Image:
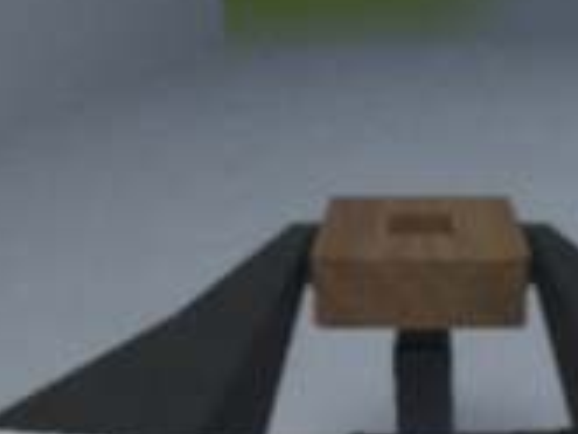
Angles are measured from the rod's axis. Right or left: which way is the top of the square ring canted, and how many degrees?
Right, 3 degrees
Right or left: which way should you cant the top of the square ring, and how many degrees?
Left, 3 degrees
